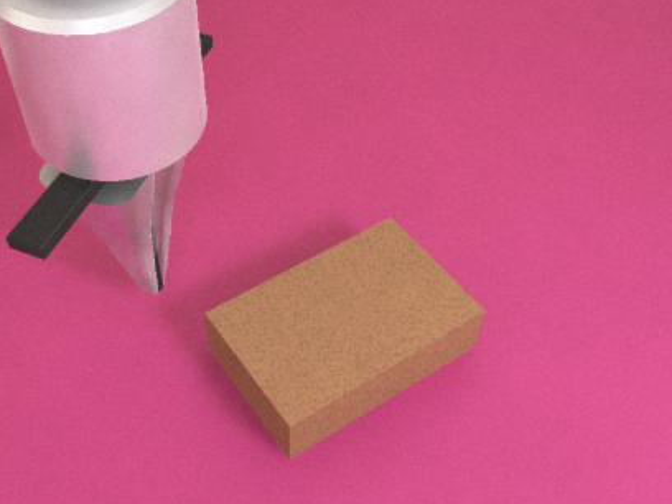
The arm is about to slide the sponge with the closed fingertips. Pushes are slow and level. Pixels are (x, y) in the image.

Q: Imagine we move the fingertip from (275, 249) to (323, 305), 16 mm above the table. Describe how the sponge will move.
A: It slides along with almost no turn.
